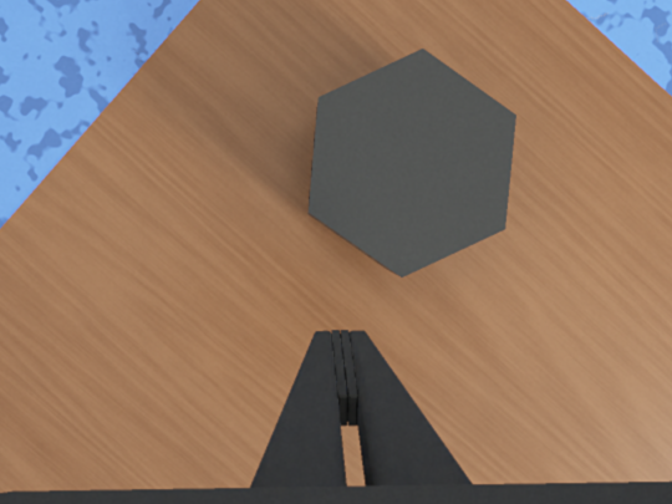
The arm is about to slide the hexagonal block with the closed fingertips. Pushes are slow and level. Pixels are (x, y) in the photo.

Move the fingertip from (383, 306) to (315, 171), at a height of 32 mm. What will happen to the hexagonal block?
It slides, and turns clockwise by about 20° (seen from above).
